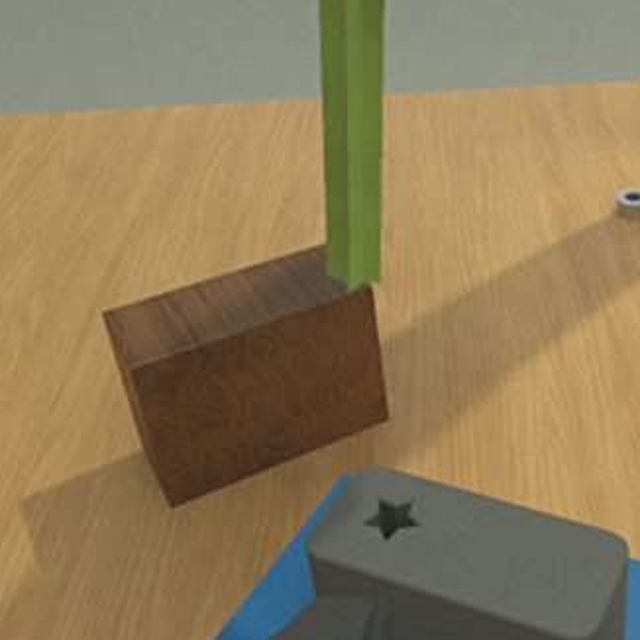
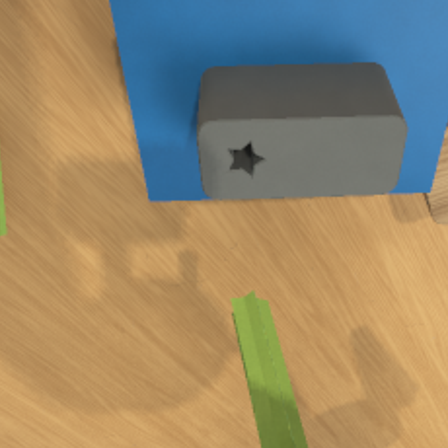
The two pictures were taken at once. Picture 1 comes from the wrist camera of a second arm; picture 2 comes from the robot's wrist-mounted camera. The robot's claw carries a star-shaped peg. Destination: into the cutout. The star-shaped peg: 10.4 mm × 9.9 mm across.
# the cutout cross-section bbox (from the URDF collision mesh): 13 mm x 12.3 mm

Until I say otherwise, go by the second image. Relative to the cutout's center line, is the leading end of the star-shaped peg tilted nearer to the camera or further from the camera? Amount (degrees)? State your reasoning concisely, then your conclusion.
If it were straight, the star-shaped peg would be seen about 46° from end-on
It's seen about 50° from end-on
Its tail end leans 50 - 46 = 4° further from the camera, so its leading end points nearer to the camera
=> Nearer, 4°
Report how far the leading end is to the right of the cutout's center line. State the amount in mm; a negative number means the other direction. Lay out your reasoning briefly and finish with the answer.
Leading end at (247, 303), cutout at (244, 160)
Gap along the axis ≈ 67.7 mm
Pushed straight in, it lands at (243, 162)
Its miss has a component of 1.0 px to the left
Scale that way ≈ 2.93 px/mm
Offset = 1.0 / 2.93 = 0.3 mm
=> -0.3
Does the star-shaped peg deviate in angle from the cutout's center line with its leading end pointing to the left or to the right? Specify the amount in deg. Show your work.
Leading end at (247, 303)
30 mm back along its center line: (271, 400)
If it were straight, that would be at (250, 397)
The difference has a component of 21.2 px to the right
At about 4.33 px/mm, that's 21.2 / 4.33 = 4.9 mm
Its tail end leans asin(4.9 / 30) = 9° that way, so its leading end points to the left
=> Left, 9°
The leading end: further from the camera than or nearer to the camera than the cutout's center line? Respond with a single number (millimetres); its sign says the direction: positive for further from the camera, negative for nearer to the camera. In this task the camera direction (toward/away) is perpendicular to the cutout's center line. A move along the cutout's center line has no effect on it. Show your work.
The second image: leading end at (247, 303), cutout at (244, 160)
The first image: leading end at (355, 273), cutout at (391, 516)
Let g be the gap along the axis, d the offset away from the second image's camera, and s the offset to the right in the second image
s ≈ -0.4 mm
In the second image it looks 36.3 mm out along the axis: 0.53 g + 0.85 d = 36.3
In the first image it looks 46.8 mm out along the axis: 0.7 g - 0.59 d - 0.41 s = 46.8
Solving: g = 67.3 mm, d = 0.8 mm
=> +0.8
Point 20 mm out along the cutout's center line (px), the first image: (382, 453)
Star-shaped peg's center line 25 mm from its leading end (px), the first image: (355, 168)
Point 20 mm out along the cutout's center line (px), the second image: (245, 194)
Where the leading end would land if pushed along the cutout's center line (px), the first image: (388, 518)
